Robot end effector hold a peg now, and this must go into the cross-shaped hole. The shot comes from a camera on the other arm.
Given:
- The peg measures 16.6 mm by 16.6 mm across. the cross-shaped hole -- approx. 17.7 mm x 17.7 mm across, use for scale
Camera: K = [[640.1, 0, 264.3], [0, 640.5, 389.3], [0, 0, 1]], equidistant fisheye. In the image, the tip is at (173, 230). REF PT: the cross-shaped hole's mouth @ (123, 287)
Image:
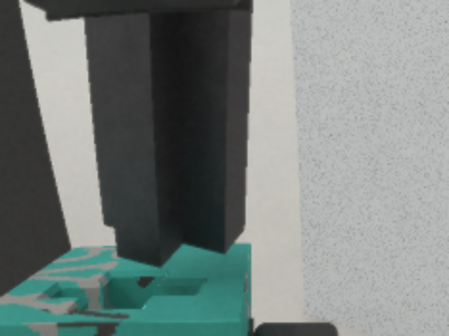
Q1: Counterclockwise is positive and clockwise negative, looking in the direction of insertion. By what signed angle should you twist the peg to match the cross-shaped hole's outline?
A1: +21°

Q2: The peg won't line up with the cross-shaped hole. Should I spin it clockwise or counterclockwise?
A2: Spin it 21° counterclockwise.

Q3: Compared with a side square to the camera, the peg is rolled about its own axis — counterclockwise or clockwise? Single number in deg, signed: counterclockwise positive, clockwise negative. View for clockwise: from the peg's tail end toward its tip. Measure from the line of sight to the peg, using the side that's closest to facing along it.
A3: -29

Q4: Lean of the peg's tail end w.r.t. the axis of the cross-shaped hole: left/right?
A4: Left

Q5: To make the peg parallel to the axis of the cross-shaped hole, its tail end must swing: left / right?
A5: Right

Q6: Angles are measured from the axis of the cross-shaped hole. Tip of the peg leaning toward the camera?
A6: No

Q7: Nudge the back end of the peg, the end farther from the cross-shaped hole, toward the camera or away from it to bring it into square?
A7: Away from it

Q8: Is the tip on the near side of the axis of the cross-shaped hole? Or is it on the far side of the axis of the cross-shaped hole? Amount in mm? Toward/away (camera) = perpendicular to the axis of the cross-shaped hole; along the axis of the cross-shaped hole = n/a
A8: Far side, 5.0 mm

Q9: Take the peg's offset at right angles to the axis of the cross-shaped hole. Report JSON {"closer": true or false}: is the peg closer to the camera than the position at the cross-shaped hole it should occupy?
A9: {"closer": false}

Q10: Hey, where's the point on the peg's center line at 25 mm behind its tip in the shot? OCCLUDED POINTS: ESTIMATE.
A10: (166, 30)

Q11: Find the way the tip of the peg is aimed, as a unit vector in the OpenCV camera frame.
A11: [-0.04, 0.69, 0.72]

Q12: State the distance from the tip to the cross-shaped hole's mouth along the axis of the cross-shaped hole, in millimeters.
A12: 5.7 mm

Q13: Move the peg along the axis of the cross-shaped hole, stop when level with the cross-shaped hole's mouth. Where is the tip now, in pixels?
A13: (174, 275)

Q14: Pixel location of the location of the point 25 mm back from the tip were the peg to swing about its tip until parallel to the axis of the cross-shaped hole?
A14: (169, 27)
